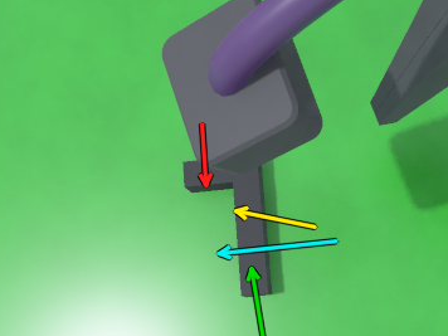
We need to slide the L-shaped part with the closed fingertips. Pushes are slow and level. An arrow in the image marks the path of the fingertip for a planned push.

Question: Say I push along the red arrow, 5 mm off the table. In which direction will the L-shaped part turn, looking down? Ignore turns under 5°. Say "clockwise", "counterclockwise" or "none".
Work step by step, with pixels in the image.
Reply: The push goes from [202, 124] to [206, 185].
In the image, it goes mostly down.
The center of mass is at [241, 212].
The push's line passes left of the center of mass.
Pushing down, left of the center of mass, turns it counterclockwise.
Answer: counterclockwise
